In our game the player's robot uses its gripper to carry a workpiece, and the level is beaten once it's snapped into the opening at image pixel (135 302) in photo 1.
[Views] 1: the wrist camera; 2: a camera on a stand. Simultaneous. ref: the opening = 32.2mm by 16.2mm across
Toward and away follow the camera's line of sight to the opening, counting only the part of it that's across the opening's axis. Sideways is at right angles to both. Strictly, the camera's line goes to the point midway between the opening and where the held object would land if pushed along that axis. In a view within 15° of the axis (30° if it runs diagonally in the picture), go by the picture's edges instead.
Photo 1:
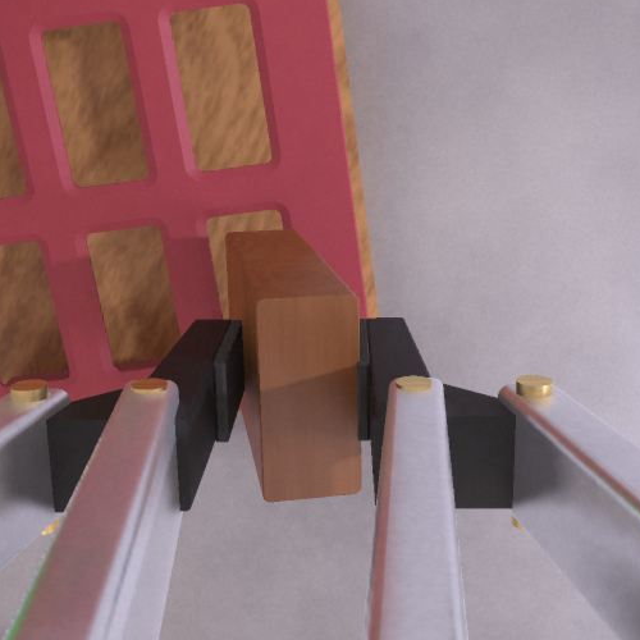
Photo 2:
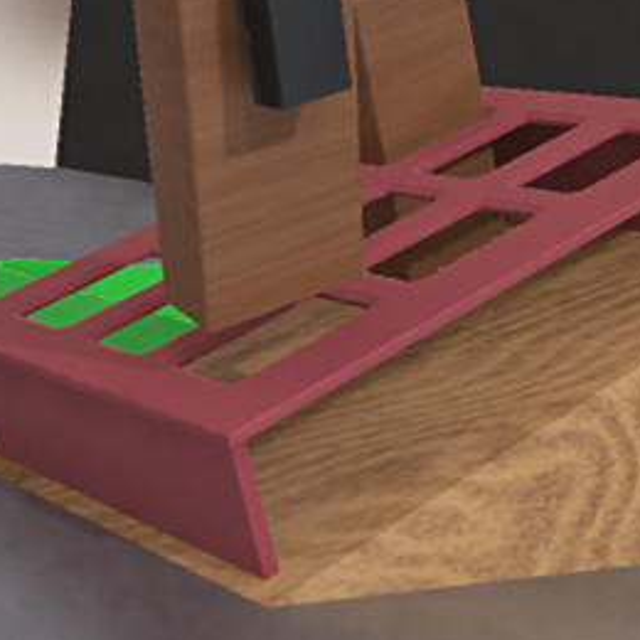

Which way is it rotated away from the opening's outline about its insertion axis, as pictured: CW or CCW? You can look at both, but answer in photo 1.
CW

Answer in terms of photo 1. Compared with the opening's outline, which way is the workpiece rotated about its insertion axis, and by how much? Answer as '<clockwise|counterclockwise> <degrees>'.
clockwise 7

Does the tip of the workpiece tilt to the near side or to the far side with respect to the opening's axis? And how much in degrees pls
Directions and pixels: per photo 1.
far side, 8 degrees

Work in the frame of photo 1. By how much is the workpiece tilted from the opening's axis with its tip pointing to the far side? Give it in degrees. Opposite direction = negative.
8

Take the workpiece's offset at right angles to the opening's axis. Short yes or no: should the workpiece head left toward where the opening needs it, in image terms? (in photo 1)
Yes

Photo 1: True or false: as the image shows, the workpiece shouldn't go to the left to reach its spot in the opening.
False

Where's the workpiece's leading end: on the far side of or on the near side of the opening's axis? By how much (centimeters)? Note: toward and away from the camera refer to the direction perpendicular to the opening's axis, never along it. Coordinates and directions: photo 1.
near side, 1.37 cm

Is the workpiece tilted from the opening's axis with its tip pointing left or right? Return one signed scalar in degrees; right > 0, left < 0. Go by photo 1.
-7

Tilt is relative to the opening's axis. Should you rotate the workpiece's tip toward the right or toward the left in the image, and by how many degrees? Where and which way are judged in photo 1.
Toward the right, 7°
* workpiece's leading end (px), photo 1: x=264, y=304
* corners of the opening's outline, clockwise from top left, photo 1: x=82, y=235, x=158, y=225, x=185, y=365, x=113, y=375
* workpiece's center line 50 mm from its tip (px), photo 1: x=298, y=375
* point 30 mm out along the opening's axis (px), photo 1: x=104, y=351
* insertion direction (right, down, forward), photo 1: [-0.02, -0.31, 0.95]
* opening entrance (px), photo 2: x=184, y=306
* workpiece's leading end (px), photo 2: x=265, y=288
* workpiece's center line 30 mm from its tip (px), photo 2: x=252, y=119
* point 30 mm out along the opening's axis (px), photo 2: x=143, y=151
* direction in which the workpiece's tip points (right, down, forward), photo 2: [0.08, 0.86, 0.50]
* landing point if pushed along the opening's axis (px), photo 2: x=277, y=337
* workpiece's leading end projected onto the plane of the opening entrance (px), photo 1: x=267, y=291
